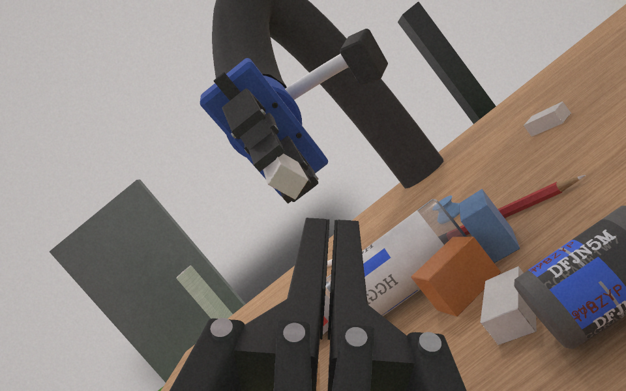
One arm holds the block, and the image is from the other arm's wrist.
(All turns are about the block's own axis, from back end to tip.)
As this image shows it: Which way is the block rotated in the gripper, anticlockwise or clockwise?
anticlockwise
